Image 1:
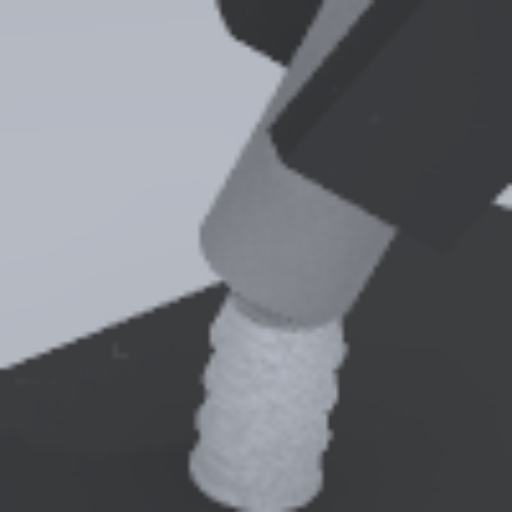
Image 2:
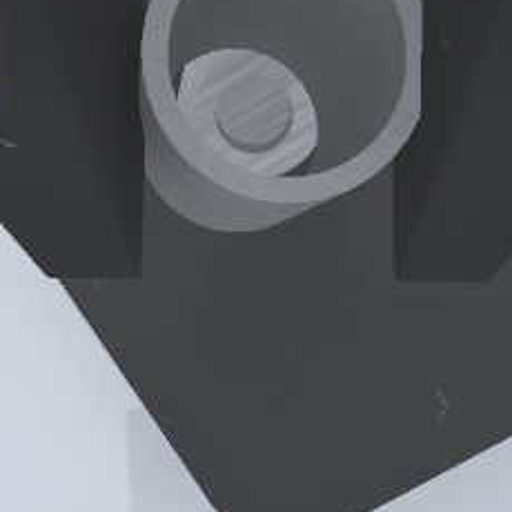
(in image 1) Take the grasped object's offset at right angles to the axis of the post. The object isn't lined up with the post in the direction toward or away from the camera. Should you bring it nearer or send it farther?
Nearer

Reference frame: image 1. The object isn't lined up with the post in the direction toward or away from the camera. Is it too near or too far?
Too far

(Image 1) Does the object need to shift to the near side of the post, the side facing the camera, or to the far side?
near

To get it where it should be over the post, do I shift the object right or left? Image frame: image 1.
right

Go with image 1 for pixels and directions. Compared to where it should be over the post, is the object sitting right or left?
left

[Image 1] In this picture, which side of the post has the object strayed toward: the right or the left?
It has strayed toward the left.

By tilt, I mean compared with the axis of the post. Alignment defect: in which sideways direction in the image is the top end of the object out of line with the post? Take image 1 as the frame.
Right

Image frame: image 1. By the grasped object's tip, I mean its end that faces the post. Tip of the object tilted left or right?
Left
